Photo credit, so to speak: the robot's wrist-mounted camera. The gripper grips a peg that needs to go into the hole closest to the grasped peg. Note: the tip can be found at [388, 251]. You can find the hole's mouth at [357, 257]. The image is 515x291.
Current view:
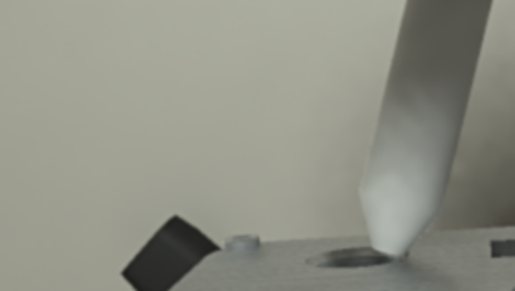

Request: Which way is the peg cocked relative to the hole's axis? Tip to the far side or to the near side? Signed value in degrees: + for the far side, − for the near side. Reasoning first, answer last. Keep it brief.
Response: If it were straight, the peg would be seen about 79° from end-on
It's seen about 83° from end-on
Its rear end leans 83 - 79 = 4° to the far side, so its tip points to the near side
Final answer: -4

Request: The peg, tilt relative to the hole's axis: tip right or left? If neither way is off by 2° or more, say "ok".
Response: Left
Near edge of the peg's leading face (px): [389, 253]
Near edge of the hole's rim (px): [357, 265]
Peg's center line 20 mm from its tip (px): [426, 95]
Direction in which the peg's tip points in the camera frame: [-0.23, 0.97, -0.02]

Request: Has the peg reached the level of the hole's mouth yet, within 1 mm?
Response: Yes
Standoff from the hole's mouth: 0.8 mm
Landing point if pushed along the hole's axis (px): [388, 257]
